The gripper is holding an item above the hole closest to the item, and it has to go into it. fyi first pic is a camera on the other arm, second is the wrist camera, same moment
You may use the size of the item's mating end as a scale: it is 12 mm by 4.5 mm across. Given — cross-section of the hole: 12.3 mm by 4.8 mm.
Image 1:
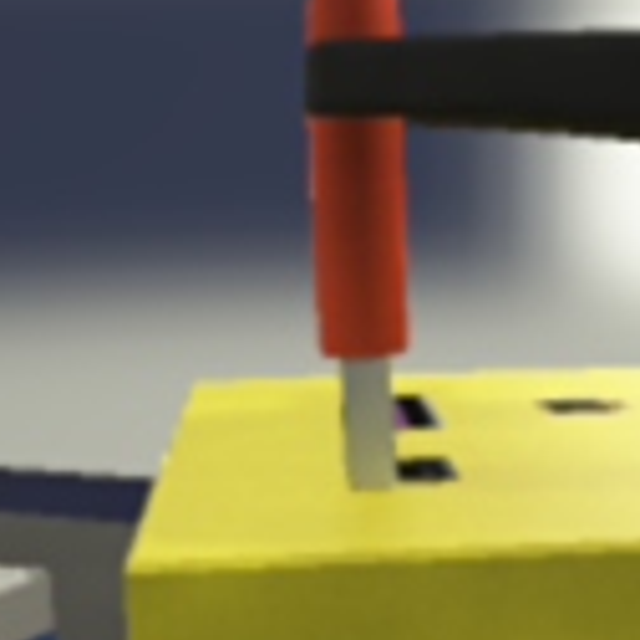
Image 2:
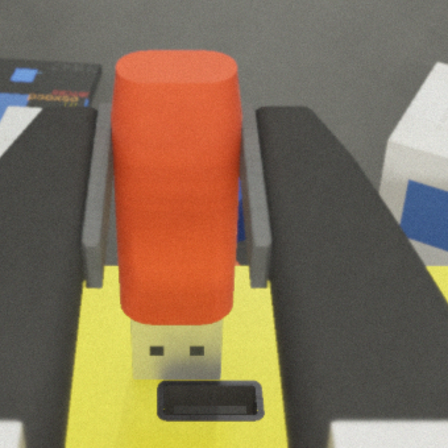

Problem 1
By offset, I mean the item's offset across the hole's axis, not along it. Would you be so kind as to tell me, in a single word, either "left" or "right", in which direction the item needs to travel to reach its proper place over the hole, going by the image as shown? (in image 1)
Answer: right
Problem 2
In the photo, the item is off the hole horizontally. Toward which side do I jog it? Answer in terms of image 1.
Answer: The right side
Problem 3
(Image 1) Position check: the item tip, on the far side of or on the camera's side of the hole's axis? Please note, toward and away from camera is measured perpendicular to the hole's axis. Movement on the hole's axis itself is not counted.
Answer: camera's side
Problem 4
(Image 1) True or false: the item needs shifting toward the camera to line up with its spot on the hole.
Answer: False
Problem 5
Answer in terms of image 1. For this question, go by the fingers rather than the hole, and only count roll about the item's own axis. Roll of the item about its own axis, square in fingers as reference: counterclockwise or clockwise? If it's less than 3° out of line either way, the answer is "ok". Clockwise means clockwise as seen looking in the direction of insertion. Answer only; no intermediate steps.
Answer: ok
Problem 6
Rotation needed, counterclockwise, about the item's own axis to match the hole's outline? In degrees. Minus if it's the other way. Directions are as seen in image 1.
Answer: 0
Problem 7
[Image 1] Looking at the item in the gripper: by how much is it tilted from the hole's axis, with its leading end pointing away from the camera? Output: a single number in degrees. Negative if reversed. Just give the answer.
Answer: 0
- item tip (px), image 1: (370, 477)
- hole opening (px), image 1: (420, 469)
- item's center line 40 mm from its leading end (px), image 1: (351, 46)
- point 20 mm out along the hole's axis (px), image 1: (419, 262)
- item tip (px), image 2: (176, 368)
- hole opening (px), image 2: (210, 400)
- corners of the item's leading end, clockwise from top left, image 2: (133, 355), (219, 355), (221, 380), (132, 380)
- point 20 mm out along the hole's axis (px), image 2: (213, 292)
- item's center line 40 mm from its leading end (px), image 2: (176, 120)
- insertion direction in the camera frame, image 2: [0.00, 0.82, 0.57]
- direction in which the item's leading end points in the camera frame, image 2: [0.00, 0.84, 0.54]
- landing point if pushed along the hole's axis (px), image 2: (176, 369)
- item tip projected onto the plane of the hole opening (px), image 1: (370, 480)
